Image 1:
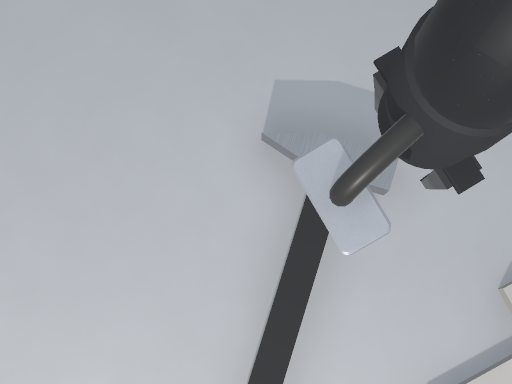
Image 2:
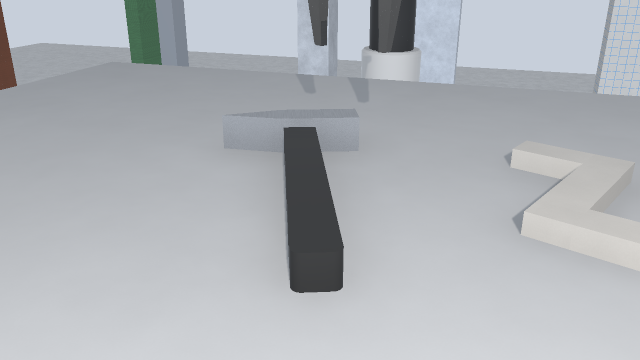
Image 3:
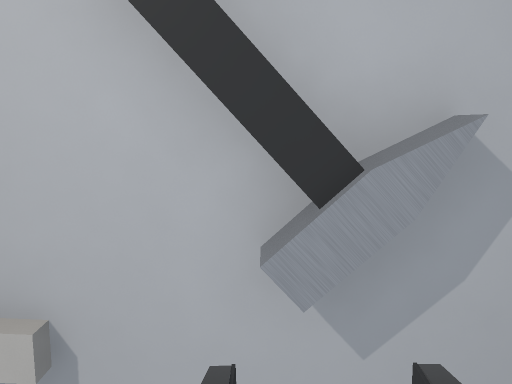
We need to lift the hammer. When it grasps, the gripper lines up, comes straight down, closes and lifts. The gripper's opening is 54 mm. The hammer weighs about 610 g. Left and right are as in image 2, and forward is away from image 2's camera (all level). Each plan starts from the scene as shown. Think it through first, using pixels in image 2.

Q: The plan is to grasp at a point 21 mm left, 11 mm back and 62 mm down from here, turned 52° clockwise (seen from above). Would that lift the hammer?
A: Open fingertips: (324, 117) and (325, 135)
Their height above the table: 17 mm
Way in: clear.
The fingers overlap it by 11 mm from their tips.
Width at the pads: 28 mm
Once gripped, the pads press on it head-on.
Weight: about 610 g
Center of mass: (303, 135), 22 mm horizontally from the middle of where it's gripped
The pads can hold that.
Answer: Yes

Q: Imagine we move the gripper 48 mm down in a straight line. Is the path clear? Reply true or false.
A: Path of the gripper's tip: (351, 48) to (350, 106)
Height above the table: 79 mm to 31 mm
Nothing is in the way.
Answer: true

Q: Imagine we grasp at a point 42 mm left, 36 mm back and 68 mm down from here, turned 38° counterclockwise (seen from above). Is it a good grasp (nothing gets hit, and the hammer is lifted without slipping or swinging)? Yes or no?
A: Open fingertips: (263, 142) and (332, 142)
Their height above the table: 11 mm
Way in: clear.
The fingers overlap it by 10 mm from their tips.
Width at the pads: 25 mm
Once gripped, the pads press on it head-on.
Weight: about 610 g
Center of mass: (303, 135), 10 mm horizontally from the middle of where it's gripped
The pads can hold that.
Answer: Yes
